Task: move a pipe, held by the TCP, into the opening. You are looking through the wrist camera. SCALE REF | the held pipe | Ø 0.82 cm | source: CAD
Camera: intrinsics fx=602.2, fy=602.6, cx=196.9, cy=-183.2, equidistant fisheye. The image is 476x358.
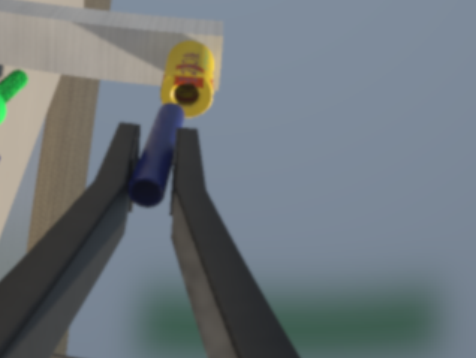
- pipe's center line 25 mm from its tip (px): (161, 145)
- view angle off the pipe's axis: 21 degrees

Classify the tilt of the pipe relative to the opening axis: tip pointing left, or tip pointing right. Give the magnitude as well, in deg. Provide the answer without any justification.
2 degrees right

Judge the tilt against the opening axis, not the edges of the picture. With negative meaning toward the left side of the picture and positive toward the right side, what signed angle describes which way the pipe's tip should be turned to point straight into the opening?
-2°
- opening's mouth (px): (186, 95)

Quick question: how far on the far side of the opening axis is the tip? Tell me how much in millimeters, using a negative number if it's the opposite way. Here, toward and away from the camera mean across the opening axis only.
-3.6

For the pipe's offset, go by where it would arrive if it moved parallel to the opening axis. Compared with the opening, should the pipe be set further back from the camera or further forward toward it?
Further back

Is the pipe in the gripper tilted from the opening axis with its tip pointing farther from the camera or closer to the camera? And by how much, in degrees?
8 degrees farther
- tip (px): (171, 114)
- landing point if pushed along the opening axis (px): (176, 84)
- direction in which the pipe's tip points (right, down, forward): [0.06, 0.15, 0.99]
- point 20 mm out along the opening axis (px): (182, 122)
